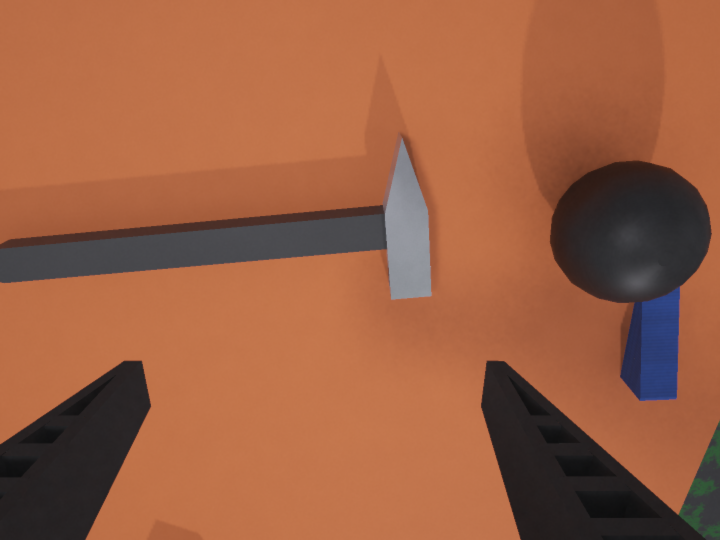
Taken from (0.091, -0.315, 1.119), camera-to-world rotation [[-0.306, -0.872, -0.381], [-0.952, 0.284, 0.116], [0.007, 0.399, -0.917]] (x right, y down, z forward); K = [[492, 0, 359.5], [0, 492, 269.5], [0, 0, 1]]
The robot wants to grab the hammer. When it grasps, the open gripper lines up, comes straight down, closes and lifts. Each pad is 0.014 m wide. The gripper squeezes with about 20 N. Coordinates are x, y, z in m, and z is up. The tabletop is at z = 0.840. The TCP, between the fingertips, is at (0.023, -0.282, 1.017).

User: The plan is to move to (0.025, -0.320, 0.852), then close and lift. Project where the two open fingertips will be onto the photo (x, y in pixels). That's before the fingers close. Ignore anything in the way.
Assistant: (325, 178) and (479, 179)

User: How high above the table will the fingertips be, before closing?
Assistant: 0.012 m

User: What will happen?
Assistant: It's held firmly, and lifts cleanly.
